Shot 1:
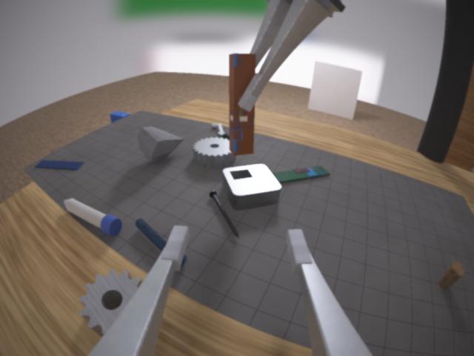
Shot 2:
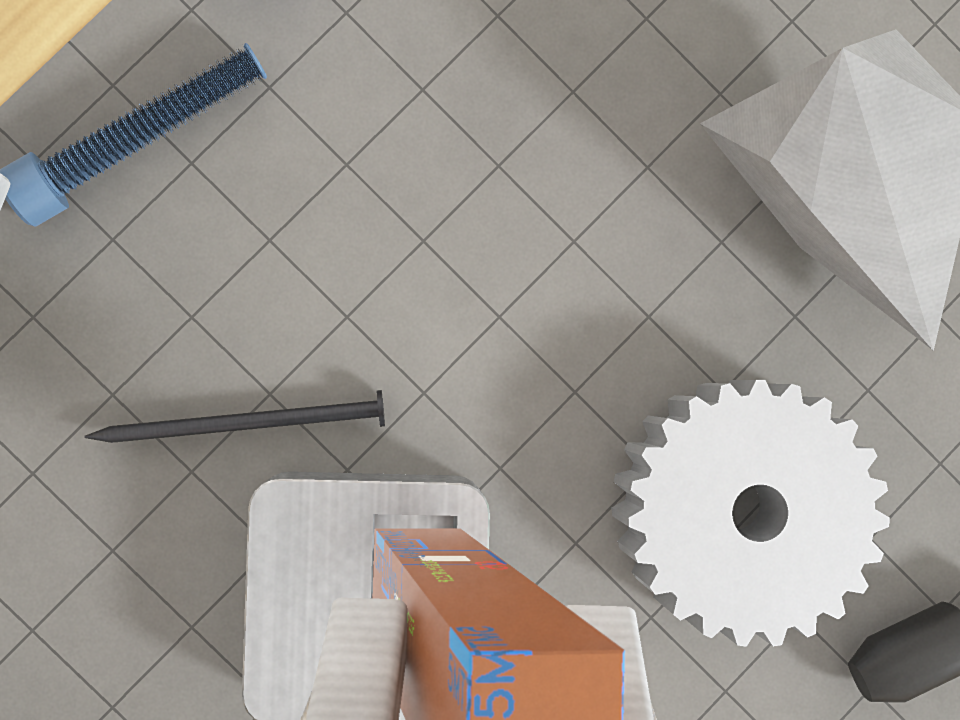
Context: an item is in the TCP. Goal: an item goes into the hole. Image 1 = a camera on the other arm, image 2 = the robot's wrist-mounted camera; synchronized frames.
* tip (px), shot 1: (241,152)
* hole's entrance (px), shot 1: (241,174)
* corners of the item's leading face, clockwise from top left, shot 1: (229,150), (247,148), (253,153), (233,155)
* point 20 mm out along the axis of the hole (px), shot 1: (242,155)
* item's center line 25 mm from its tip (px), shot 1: (241,124)
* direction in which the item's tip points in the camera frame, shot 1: [0.00, 0.89, 0.45]
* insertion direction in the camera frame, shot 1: [-0.05, 0.83, 0.55]
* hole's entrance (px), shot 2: (413,566)
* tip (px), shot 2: (416,582)
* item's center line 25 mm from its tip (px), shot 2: (439,613)
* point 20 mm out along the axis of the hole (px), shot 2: (415,587)
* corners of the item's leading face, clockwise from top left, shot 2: (374,528), (460,528), (457,636), (371,638)
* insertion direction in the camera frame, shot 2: [-0.07, 0.02, 1.00]
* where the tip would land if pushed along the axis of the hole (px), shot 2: (414,559)
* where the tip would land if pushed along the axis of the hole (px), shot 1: (239,174)

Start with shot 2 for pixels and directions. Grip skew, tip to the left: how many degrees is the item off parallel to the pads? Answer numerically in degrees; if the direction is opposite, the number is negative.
+12

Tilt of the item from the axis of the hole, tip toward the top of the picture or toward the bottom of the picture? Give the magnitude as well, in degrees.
0 deg

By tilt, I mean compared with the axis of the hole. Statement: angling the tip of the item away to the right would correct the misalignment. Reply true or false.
true

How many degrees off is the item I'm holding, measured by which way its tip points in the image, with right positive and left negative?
-7°

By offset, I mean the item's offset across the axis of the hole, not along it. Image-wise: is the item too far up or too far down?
Too far up

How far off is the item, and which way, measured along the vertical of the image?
1.4 mm toward the top
